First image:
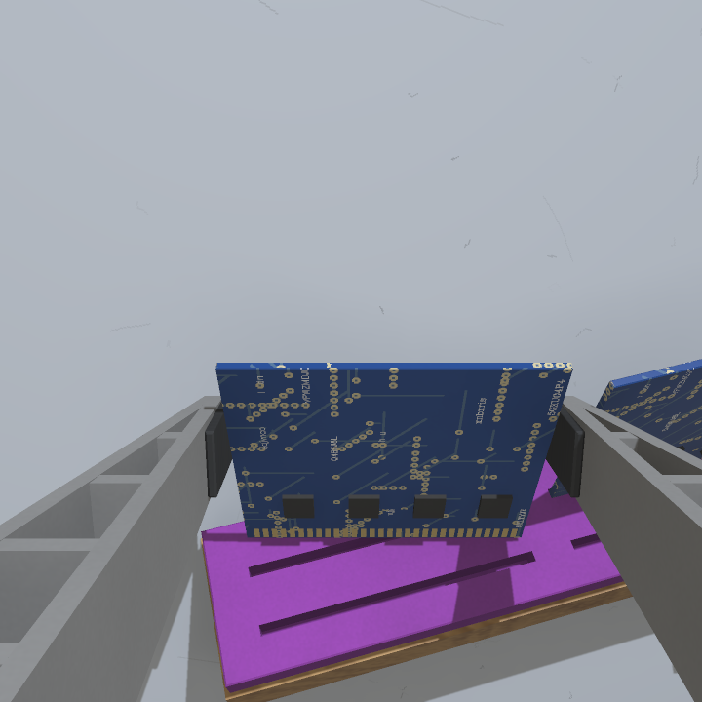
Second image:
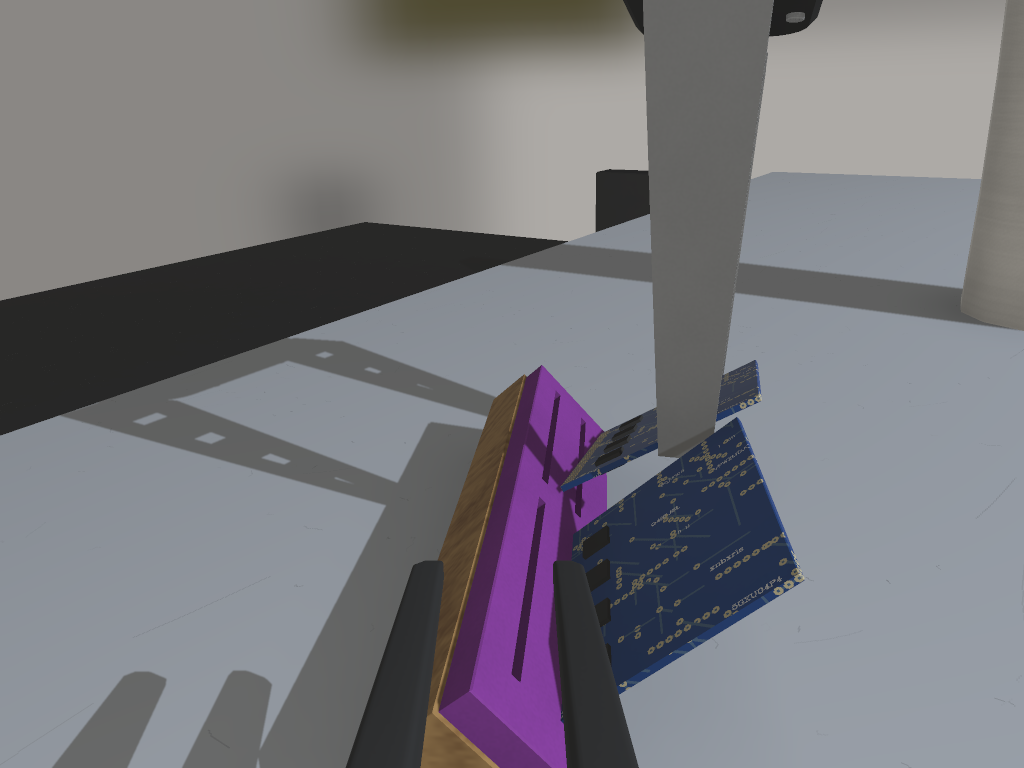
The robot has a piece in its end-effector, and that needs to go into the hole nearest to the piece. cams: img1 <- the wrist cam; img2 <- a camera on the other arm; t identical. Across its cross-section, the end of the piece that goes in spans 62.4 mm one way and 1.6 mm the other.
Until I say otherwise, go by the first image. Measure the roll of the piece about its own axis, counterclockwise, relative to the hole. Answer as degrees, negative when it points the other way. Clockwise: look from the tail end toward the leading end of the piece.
-15
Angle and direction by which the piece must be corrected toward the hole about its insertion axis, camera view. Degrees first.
15° counterclockwise
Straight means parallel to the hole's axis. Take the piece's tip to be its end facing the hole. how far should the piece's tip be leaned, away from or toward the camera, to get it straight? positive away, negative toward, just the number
+11°
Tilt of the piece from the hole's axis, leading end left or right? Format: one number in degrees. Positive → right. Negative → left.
1
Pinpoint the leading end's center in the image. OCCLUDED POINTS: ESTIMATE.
(384, 535)
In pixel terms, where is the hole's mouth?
(384, 537)
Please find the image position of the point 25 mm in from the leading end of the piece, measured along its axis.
(388, 470)
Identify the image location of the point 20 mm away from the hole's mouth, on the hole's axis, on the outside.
(387, 503)
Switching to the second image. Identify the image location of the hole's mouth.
(580, 461)
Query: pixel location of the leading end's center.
(584, 459)
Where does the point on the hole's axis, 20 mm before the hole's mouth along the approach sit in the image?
(632, 422)
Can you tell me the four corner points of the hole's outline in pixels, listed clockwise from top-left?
(581, 417), (585, 422), (580, 517), (574, 511)
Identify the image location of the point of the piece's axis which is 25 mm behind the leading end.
(658, 424)
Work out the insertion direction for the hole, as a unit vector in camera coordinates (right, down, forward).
[-0.73, 0.60, 0.32]
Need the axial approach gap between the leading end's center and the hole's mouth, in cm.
0.1
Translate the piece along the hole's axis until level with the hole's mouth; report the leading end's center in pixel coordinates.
(580, 461)
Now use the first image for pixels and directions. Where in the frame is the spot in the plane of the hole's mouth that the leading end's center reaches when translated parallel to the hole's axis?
(383, 537)
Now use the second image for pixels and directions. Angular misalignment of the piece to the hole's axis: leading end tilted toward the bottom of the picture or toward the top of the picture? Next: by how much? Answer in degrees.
11° up
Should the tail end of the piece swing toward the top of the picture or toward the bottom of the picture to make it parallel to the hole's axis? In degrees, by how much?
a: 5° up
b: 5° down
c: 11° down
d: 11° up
d
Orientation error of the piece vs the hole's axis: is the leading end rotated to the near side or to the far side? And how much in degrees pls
1° to the near side
